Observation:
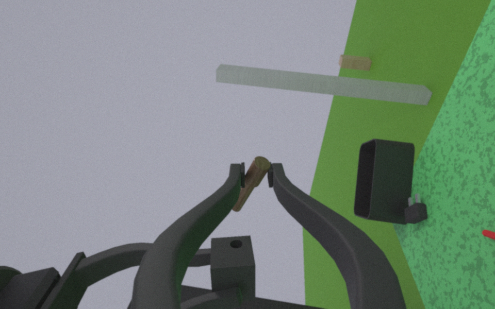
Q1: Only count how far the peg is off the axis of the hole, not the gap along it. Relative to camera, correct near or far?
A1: Near

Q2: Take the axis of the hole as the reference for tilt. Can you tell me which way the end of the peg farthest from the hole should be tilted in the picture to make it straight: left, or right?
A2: Left

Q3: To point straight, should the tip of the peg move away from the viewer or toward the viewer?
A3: toward

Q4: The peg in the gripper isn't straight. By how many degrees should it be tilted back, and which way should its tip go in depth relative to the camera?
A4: 26°, tip toward the camera

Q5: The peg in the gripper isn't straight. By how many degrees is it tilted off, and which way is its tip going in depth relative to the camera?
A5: 26°, tip away from the camera
